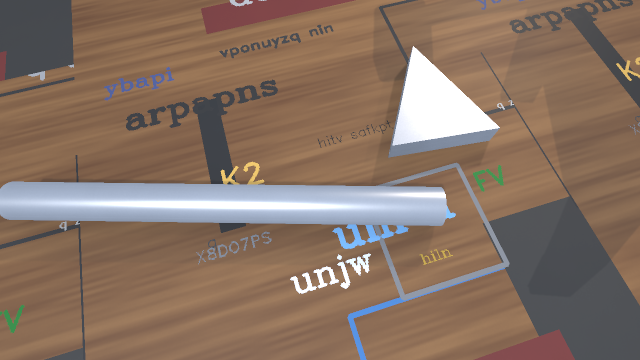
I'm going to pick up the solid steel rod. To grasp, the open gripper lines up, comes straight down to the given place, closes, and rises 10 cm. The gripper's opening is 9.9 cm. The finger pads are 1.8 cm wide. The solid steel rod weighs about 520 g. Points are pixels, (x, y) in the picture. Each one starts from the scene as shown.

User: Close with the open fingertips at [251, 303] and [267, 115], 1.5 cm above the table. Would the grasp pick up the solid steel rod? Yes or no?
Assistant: No

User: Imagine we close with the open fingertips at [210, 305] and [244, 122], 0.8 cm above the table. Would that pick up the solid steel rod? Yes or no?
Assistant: Yes

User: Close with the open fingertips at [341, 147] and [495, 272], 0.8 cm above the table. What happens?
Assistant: It swings in the fingers, since they grip too far from its center of mass.

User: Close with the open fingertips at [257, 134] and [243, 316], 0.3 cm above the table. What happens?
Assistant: It's held firmly, and lifts cleanly.

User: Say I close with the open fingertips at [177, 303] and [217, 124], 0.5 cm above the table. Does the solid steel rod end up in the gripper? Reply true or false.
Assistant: true
